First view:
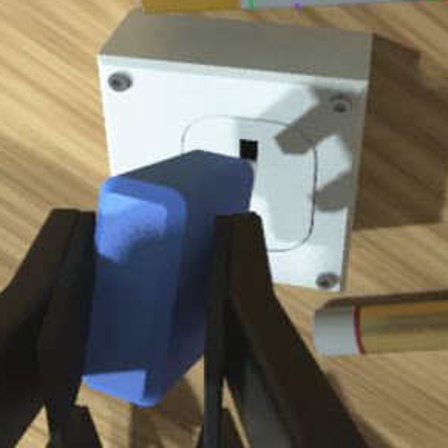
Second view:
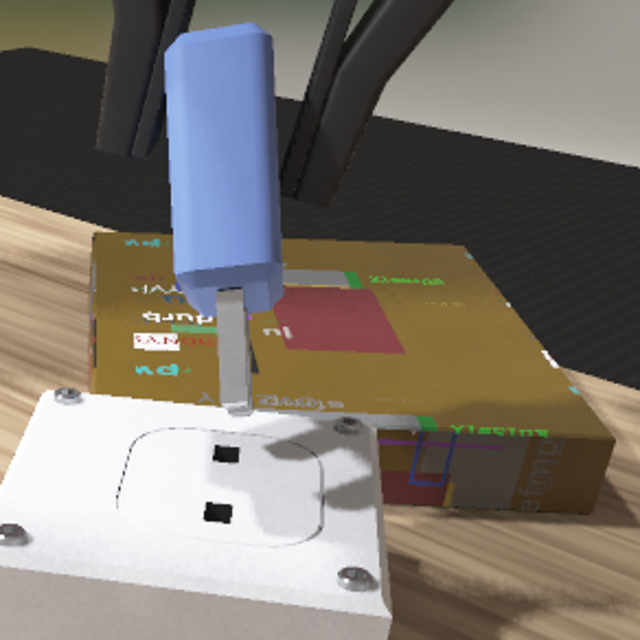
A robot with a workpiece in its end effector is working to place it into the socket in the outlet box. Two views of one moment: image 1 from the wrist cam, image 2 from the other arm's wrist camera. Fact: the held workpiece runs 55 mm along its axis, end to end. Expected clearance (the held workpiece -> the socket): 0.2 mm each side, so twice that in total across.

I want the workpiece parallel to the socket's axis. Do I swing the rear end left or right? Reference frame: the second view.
Right

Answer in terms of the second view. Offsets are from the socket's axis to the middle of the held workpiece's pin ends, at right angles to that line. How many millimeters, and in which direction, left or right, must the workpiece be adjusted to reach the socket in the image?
0.9 mm, left

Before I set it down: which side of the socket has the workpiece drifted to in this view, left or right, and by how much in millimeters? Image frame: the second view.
Right, 0.9 millimeters

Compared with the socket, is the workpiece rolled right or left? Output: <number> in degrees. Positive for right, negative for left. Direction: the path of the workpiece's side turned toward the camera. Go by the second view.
-1

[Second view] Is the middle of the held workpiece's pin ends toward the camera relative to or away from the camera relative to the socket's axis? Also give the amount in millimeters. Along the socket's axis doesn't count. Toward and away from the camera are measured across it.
0.7 mm away

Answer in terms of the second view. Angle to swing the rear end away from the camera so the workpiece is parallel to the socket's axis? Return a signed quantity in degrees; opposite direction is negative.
-27

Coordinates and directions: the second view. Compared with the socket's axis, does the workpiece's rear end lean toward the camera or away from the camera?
Away

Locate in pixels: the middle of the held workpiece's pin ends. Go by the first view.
[242, 219]

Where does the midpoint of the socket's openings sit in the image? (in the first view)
[248, 187]

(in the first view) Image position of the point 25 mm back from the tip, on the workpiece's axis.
[198, 247]

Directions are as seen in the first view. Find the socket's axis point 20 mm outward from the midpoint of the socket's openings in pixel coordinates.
[231, 243]

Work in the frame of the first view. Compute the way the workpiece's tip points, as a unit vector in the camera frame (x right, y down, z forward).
[0.34, -0.05, 0.94]

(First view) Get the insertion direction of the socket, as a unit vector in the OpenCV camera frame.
[0.18, -0.52, 0.84]

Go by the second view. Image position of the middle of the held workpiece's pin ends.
[238, 412]

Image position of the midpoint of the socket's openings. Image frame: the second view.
[222, 482]

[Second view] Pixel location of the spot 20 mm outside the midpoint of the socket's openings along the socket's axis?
[238, 369]

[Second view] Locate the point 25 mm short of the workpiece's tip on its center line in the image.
[231, 255]

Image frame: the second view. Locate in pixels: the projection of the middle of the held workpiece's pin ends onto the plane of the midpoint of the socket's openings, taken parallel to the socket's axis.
[227, 481]

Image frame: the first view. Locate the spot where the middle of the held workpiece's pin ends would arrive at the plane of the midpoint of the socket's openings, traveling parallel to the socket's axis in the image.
[251, 185]

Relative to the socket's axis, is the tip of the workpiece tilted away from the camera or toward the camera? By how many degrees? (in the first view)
25 deg away

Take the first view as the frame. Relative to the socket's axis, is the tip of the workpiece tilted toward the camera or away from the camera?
Away
